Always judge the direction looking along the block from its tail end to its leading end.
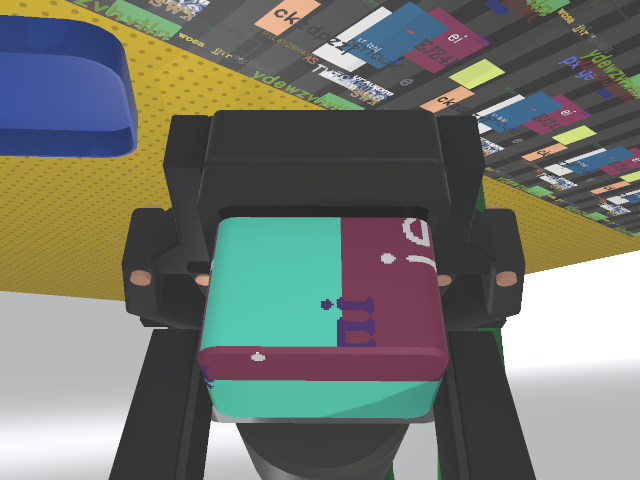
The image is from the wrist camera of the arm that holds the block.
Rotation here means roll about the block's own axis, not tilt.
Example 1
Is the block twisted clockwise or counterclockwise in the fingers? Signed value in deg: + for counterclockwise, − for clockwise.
0.0
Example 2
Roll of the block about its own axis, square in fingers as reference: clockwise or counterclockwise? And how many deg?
0.0 deg
